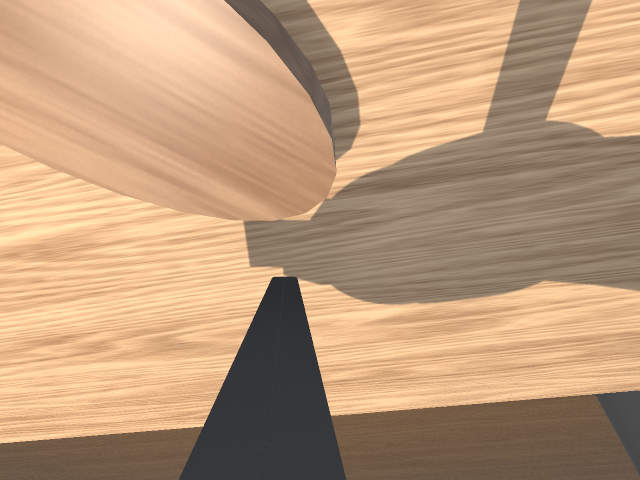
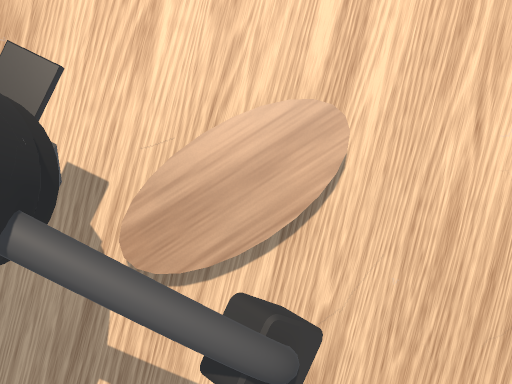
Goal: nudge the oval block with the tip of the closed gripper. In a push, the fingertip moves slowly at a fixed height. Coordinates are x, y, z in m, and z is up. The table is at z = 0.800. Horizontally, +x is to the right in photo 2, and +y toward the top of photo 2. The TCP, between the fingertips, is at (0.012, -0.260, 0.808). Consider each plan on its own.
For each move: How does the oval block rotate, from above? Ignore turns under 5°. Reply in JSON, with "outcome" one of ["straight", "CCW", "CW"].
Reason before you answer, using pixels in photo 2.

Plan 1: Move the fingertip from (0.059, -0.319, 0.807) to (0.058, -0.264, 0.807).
Center of mass: (235, 186)
Path: (145, 306) to (143, 193)
Looking along the push, its line passes 0.045 m left of the center of mass.
Pushing on the left turns it clockwise.
Answer: {"outcome": "CW"}

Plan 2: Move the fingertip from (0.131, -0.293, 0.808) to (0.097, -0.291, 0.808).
Center of mass: (235, 186)
Path: (294, 253) to (225, 248)
Looking along the push, its line passes 0.030 m left of the center of mass.
Pushing on the left turns it clockwise.
Answer: {"outcome": "CW"}
